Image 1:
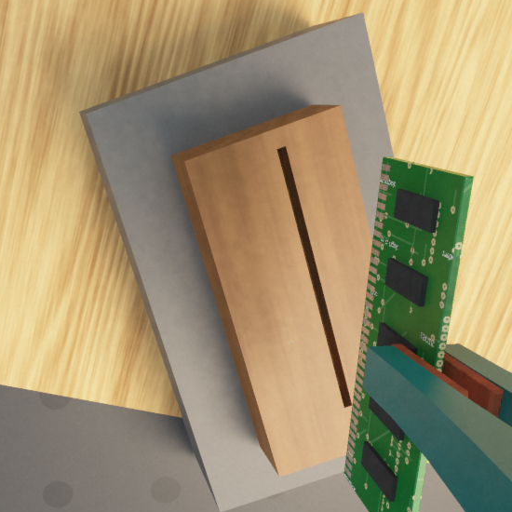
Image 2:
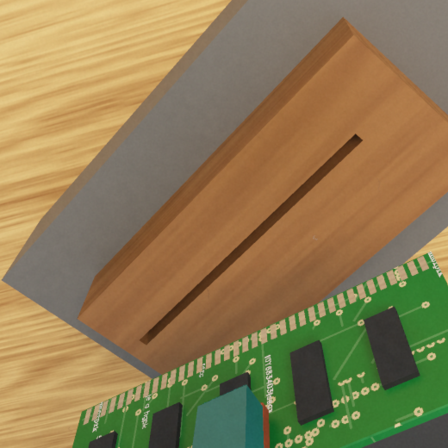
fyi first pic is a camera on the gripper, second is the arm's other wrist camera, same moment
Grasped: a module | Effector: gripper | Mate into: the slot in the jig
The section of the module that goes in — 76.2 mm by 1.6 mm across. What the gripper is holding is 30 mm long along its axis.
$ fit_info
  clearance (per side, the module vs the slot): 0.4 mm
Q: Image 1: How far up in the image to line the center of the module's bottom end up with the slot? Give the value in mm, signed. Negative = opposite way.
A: 2

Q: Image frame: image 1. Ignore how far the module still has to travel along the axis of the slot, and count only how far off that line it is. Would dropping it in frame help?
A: No

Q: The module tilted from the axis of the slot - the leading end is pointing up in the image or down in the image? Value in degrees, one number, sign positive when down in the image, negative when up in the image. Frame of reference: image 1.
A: -1
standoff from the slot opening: 30 mm
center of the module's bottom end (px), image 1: (365, 327)
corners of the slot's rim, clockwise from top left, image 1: (277, 152), (286, 149), (351, 402), (343, 405)
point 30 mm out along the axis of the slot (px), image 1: (371, 320)

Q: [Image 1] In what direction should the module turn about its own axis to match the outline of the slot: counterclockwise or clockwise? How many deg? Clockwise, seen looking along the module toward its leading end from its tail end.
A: counterclockwise, 19°
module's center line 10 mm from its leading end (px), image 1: (385, 344)

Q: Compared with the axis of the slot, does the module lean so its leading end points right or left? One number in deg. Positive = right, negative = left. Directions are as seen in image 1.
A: 3

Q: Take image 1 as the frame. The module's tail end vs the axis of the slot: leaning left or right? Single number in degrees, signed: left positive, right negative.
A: 3

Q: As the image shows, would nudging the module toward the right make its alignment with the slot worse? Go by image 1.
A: No

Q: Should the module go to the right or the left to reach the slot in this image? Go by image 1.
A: The right
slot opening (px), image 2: (242, 248)
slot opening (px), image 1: (316, 284)
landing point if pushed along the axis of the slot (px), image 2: (250, 249)
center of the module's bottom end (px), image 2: (247, 338)
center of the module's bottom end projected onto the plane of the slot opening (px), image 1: (311, 290)
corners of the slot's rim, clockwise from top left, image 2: (141, 338), (352, 136), (360, 143), (148, 343)
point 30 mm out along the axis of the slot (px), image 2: (237, 337)

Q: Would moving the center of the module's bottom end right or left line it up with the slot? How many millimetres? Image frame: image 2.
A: left, 2 mm
